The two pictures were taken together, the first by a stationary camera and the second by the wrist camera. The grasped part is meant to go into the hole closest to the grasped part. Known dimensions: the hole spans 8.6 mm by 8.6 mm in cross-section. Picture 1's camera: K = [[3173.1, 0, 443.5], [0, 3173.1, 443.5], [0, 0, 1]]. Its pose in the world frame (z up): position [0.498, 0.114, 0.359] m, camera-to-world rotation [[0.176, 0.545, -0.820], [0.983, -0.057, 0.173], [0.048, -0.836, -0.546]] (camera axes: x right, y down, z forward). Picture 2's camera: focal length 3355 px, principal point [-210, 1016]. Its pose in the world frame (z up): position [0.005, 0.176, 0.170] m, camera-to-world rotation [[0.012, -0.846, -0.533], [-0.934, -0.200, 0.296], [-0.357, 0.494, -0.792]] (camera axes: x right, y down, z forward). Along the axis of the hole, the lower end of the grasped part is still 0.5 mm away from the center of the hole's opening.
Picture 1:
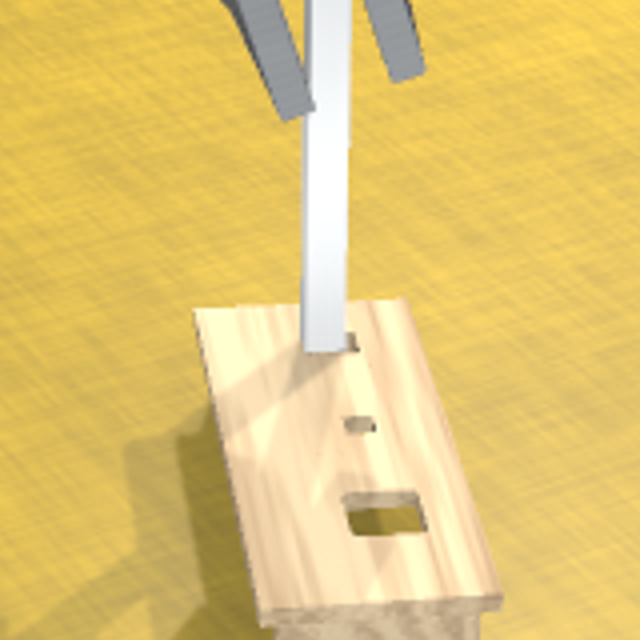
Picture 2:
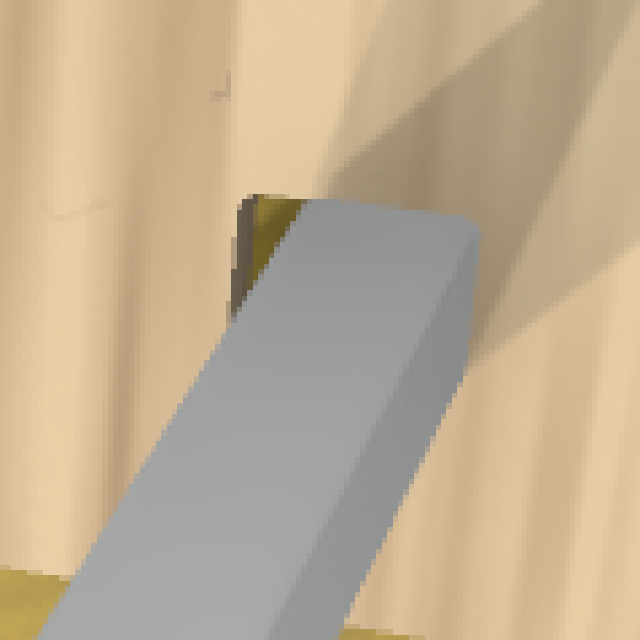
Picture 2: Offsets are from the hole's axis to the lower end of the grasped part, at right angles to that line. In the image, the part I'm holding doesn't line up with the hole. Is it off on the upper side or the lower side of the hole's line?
upper

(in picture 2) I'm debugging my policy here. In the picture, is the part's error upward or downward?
Upward

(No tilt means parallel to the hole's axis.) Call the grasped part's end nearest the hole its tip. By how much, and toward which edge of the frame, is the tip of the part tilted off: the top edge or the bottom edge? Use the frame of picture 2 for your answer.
6° toward the top edge

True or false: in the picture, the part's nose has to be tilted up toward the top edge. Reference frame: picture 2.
False

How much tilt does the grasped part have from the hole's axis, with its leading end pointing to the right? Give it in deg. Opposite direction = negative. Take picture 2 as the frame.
0

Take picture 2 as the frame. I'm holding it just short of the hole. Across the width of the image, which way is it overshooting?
To the right.

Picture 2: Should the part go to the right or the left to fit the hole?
It should go to the left.
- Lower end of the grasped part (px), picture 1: [322, 344]
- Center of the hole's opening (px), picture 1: [336, 343]
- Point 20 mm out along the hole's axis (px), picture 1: [339, 258]
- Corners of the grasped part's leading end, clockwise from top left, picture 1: [299, 336], [339, 334], [345, 352], [305, 354]
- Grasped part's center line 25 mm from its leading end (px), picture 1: [324, 231]
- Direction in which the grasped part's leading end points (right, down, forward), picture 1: [-0.03, 0.89, 0.46]
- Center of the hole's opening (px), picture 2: [321, 293]
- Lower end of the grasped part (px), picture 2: [385, 288]
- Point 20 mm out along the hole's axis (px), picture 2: [211, 448]
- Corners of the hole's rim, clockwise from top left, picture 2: [239, 191], [424, 215], [403, 395], [224, 368]
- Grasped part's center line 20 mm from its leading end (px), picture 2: [275, 488]
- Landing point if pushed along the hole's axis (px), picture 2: [387, 284]
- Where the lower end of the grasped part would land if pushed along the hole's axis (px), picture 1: [322, 346]

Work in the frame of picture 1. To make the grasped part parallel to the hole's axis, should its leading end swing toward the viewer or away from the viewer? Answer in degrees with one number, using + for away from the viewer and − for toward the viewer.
+6

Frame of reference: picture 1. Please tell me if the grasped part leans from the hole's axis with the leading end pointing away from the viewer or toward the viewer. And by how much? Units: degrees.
6° toward
